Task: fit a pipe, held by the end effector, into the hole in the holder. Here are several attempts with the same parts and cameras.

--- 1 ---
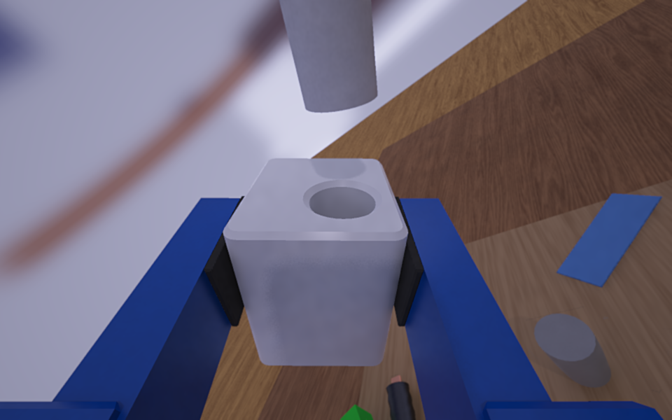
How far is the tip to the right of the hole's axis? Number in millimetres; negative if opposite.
-1

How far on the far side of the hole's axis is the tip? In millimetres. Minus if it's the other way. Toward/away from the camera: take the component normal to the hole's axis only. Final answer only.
+2

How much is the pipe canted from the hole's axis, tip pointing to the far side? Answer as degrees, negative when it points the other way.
+5

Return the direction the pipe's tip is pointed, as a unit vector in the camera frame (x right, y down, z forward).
[0.17, 0.79, 0.59]

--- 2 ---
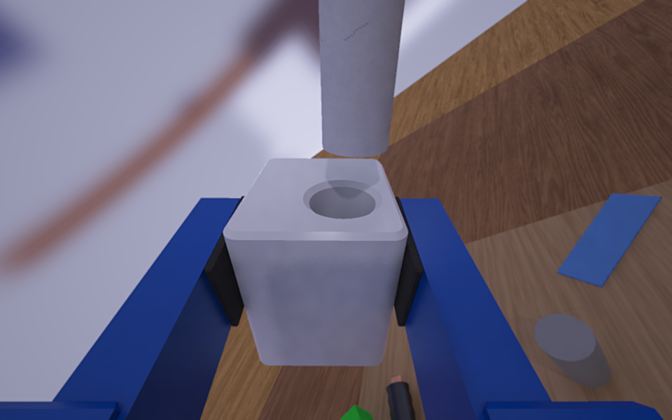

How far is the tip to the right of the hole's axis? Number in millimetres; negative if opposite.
+3

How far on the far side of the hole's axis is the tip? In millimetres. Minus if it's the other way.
+4

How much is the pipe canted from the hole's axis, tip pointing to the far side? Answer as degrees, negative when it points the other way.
0

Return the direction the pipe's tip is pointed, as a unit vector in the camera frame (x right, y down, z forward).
[-0.01, 0.85, 0.53]

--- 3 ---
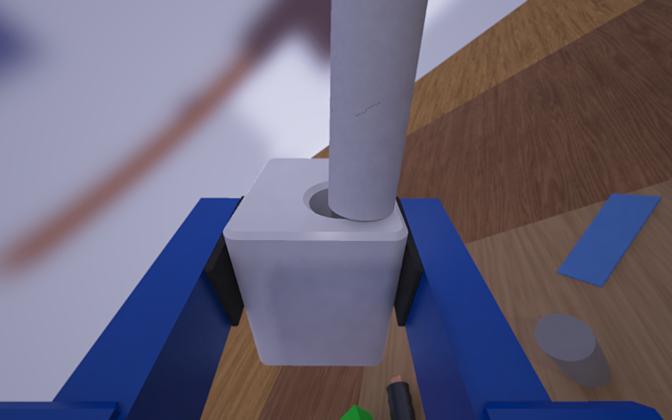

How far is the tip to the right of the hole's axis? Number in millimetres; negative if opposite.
+5

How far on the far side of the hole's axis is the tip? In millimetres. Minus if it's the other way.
-4

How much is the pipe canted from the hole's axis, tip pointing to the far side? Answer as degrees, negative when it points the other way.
-3

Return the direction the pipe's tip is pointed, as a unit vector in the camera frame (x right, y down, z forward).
[-0.03, 0.87, 0.49]

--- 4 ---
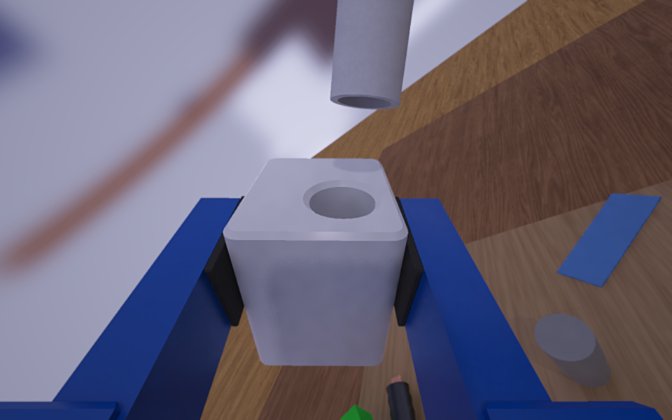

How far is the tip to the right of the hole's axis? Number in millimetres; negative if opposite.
+4

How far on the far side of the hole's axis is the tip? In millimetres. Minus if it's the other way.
+6

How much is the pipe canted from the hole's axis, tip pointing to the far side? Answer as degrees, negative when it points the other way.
-20

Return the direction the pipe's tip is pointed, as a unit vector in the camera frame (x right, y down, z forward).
[-0.09, 0.97, 0.22]

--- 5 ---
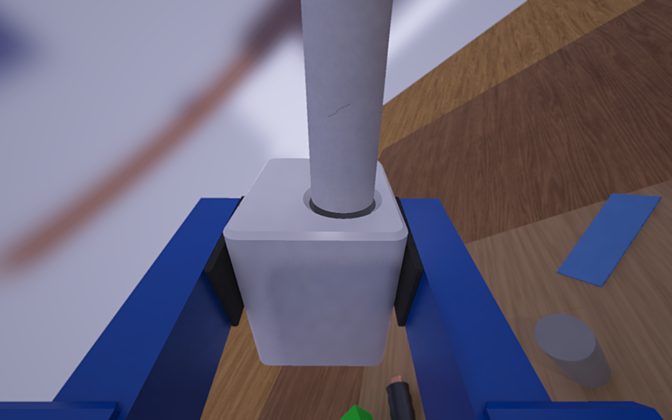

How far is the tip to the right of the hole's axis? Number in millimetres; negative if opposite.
0

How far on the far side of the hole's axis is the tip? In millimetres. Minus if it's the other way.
0

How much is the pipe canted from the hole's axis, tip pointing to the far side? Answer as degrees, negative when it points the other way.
0

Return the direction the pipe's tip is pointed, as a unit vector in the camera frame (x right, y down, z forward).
[-0.01, 0.85, 0.53]

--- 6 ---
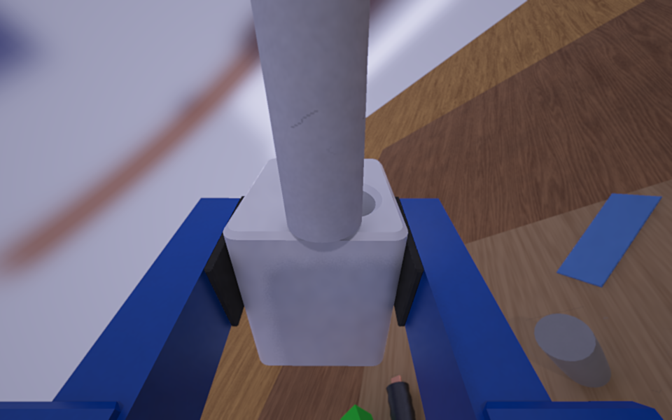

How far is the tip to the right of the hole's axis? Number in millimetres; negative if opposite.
-4

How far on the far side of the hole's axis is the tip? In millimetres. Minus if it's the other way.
-12

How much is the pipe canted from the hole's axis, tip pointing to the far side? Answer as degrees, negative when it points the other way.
+1

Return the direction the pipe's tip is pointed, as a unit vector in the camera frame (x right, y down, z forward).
[0.03, 0.84, 0.55]

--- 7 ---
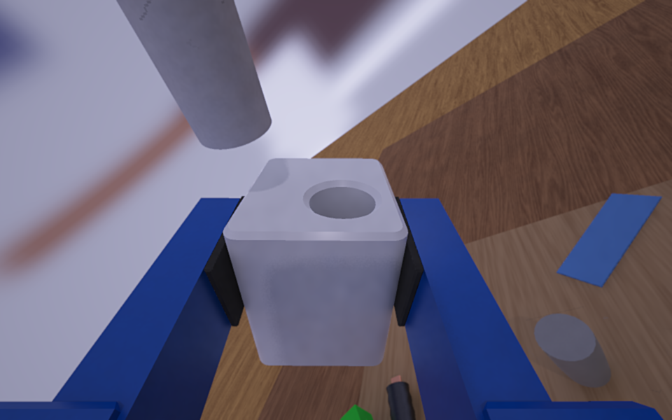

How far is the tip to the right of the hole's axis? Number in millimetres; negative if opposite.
-23

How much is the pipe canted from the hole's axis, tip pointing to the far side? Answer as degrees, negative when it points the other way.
+15

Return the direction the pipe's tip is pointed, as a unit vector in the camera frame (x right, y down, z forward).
[0.10, 0.66, 0.75]

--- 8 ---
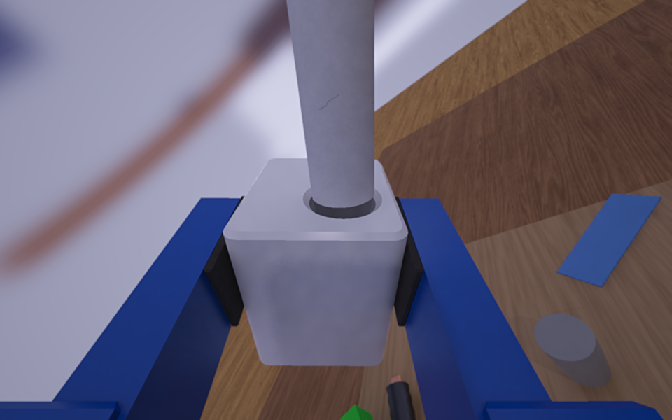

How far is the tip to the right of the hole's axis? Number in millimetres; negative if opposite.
0

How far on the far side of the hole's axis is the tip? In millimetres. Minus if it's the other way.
0

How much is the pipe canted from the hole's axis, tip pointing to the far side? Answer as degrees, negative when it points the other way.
-4

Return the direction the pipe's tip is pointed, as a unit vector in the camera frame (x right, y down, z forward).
[0.07, 0.88, 0.47]
